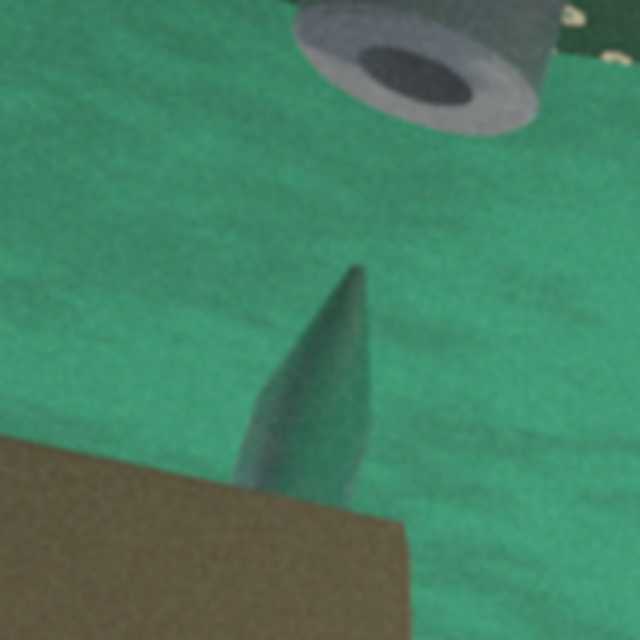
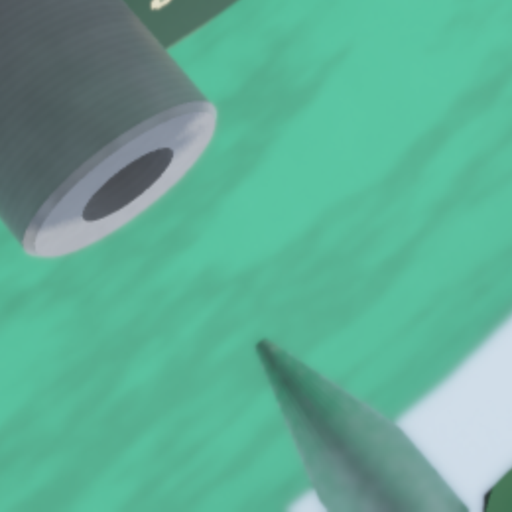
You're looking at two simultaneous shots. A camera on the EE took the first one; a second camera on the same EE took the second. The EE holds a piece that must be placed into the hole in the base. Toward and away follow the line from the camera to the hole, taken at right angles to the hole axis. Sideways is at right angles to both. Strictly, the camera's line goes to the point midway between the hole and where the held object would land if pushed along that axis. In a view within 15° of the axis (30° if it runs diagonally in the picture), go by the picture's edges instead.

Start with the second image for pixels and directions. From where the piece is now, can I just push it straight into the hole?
Yes. It's lined up and straight, so slide it straight in.
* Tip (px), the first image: [358, 267]
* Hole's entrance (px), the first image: [416, 77]
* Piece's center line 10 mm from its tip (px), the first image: [303, 451]
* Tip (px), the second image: [259, 342]
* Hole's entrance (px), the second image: [128, 184]
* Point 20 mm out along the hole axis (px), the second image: [373, 479]
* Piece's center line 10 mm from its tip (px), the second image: [386, 495]
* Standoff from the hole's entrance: 11 mm
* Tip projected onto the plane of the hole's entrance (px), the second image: [128, 184]
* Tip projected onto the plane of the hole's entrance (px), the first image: [415, 77]

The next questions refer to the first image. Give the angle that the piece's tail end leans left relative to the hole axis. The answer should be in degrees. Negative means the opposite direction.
0
